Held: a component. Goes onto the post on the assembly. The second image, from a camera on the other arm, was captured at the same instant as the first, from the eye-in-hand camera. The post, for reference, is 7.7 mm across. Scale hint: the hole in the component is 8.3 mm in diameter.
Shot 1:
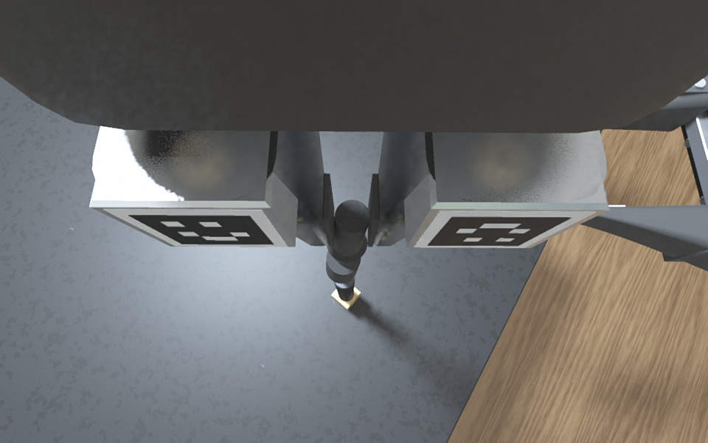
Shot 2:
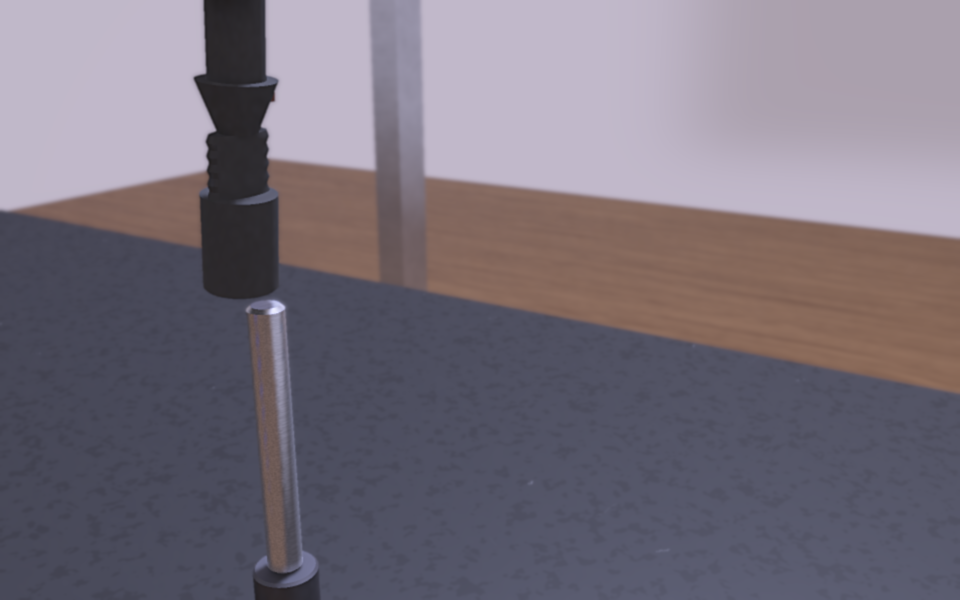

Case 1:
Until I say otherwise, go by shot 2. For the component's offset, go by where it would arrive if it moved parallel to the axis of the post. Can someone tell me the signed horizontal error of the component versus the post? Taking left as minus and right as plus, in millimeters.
-4.3 mm
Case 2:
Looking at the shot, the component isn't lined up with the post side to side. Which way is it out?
Left
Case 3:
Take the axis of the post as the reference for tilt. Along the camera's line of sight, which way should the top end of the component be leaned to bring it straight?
Away from the camera
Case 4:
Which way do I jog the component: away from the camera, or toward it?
toward
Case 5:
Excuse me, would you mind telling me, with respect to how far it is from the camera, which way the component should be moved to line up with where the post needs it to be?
Nearer the camera
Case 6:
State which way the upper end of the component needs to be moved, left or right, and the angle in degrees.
Left, 3.2 degrees
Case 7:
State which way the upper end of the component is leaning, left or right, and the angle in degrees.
Right, 3.2 degrees
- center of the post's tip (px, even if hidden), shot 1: x=342, y=260
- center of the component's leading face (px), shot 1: x=341, y=268
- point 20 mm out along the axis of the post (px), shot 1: x=341, y=252
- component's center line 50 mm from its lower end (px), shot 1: x=348, y=234
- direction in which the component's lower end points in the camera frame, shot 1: [-0.08, 0.36, 0.93]
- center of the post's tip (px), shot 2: x=265, y=304
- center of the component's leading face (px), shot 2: x=241, y=285
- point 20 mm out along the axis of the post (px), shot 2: x=257, y=206
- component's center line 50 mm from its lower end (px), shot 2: x=235, y=26
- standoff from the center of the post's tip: 3.9 mm
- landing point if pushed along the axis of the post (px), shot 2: x=243, y=304
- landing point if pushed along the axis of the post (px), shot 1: x=341, y=269
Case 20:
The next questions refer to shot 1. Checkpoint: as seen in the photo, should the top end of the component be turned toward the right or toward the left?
left
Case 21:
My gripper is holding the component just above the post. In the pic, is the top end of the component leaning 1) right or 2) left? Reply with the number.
1
